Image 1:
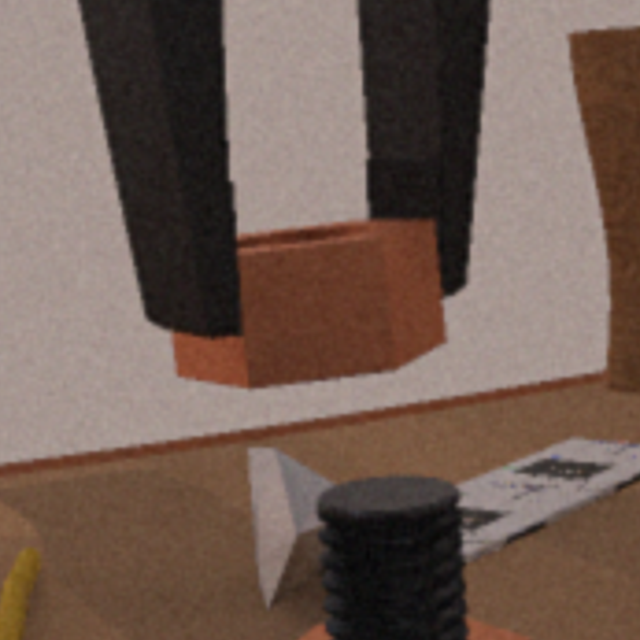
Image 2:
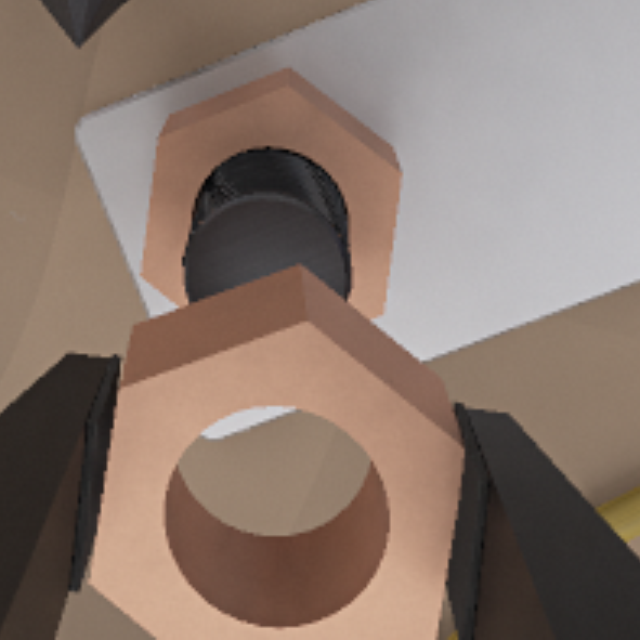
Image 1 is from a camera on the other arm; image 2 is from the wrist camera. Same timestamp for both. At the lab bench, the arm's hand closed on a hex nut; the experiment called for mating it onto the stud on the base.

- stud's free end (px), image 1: (387,492)
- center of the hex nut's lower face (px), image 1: (312,360)
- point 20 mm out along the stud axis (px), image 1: (379,369)
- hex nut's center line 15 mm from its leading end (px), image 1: (302,269)
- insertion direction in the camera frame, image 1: [0.07, 1.00, 0.04]
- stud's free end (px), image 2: (266,277)
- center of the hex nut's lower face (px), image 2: (272,437)
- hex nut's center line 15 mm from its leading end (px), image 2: (275,494)
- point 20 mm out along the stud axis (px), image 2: (262,324)
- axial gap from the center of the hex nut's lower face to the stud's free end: 20.6 mm
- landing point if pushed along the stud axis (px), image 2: (275,378)
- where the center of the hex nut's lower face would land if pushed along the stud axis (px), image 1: (321,483)

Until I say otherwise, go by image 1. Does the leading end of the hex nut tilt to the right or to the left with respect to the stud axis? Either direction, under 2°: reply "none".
right

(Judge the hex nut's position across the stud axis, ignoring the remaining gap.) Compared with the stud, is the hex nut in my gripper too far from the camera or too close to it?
It's too far from the camera.

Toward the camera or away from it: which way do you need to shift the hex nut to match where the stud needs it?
Toward

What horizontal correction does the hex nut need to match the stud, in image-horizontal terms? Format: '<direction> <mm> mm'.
right 10.5 mm

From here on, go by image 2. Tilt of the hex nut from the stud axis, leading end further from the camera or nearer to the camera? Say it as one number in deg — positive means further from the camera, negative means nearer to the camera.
-1
